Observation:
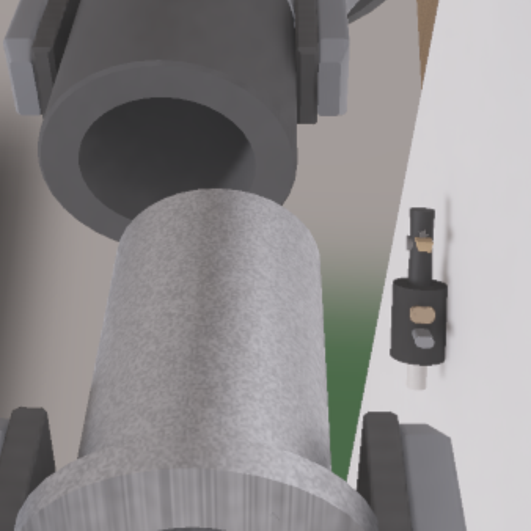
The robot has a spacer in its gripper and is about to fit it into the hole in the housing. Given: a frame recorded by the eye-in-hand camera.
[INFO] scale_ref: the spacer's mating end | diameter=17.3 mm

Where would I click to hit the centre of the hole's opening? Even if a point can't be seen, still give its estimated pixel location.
[167, 165]
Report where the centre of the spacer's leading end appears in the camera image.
[218, 266]
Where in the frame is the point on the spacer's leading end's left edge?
[116, 257]
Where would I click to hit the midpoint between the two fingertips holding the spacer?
[207, 455]
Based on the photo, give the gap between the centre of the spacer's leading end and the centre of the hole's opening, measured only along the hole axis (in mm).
16 mm
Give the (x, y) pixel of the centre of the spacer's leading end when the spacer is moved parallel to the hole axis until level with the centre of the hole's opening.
[227, 137]
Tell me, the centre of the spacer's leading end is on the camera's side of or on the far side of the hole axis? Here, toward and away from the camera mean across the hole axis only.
camera's side
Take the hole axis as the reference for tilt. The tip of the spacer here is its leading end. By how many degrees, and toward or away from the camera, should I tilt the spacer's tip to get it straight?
3 degrees, toward the camera.
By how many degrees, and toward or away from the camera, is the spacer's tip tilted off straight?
3 degrees, away from the camera.
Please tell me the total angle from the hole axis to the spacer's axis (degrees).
3°
